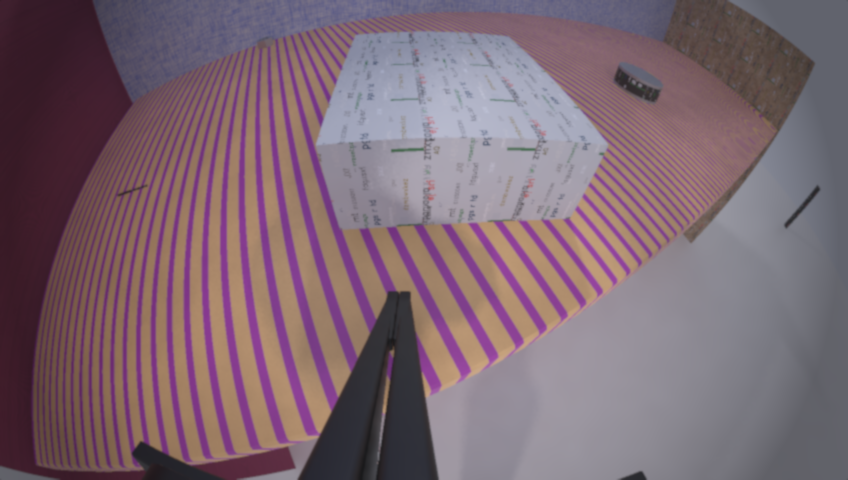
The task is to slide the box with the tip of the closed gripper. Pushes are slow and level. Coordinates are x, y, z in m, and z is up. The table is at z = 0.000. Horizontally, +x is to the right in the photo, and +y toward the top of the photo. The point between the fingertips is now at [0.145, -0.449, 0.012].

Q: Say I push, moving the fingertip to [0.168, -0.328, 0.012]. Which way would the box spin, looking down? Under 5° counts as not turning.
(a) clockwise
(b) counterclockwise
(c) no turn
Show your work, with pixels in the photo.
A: The push goes from [399, 296] to [436, 151].
In the photo, it goes mostly up.
The center of mass is at [446, 101]. Projected to the push's height, it's at [444, 123].
The push's line passes through the center of mass.
Pushing up, through the center of mass, slides it with almost no turn.
Answer: c
